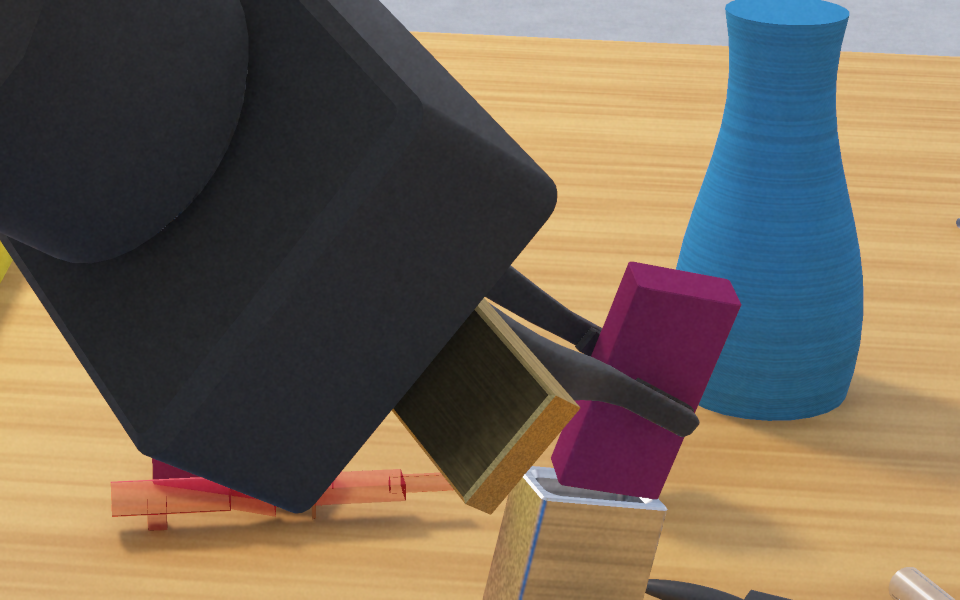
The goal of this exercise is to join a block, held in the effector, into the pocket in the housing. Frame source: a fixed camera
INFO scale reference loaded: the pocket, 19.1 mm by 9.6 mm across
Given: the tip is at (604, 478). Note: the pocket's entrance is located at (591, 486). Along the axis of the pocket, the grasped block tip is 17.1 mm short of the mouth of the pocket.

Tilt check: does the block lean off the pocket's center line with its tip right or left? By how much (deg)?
Left, 6.7°
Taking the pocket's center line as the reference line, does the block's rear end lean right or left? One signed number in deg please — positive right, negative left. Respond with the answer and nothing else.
6.7
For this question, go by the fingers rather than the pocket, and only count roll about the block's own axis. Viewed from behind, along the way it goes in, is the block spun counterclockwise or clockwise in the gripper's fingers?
clockwise
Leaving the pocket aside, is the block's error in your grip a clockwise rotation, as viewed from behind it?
Yes
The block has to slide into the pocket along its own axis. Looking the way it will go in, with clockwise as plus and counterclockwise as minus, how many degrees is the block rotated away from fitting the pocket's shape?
+5.5°
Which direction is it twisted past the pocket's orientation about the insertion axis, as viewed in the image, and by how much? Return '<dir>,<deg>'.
clockwise,5.5
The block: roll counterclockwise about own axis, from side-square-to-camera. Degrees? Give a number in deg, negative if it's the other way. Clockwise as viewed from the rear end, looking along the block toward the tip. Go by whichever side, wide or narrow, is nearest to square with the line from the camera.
25.2
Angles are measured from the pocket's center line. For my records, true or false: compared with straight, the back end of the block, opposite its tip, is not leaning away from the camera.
True
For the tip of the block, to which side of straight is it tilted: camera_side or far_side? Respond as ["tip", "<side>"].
["tip", "far_side"]
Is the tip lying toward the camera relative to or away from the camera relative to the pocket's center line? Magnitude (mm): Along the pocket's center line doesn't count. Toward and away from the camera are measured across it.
Toward, 43.1 mm
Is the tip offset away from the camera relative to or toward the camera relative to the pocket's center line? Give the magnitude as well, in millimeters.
Toward, 43.1 mm
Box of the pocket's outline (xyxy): [533, 471, 649, 501]
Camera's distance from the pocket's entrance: 43.0 cm
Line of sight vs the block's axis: 58.6°
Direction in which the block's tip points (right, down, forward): [-0.30, 0.83, 0.48]
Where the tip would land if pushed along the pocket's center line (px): (578, 575)
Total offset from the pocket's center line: 43.1 mm
